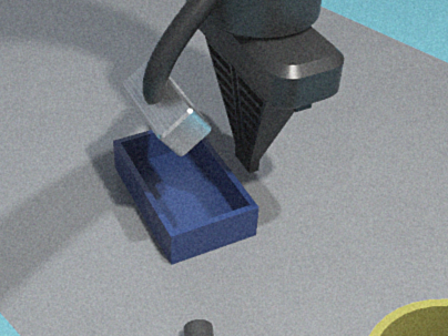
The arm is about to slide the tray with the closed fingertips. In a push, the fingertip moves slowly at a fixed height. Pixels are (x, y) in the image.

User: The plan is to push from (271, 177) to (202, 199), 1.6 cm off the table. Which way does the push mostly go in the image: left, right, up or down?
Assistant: left

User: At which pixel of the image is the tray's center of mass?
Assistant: (181, 190)

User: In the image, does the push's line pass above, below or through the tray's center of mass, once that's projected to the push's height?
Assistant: Below it

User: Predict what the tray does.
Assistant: It slides, and turns clockwise by about 15° (seen from above).
